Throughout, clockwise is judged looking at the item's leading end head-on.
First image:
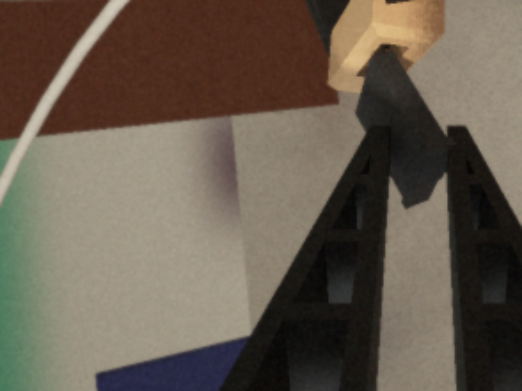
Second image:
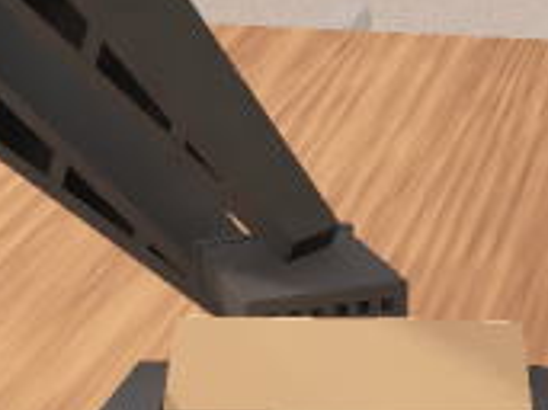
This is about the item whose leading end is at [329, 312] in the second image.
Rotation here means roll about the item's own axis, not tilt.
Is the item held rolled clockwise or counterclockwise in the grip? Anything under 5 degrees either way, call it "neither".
Counterclockwise

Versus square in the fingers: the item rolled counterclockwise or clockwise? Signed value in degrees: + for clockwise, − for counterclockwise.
-14
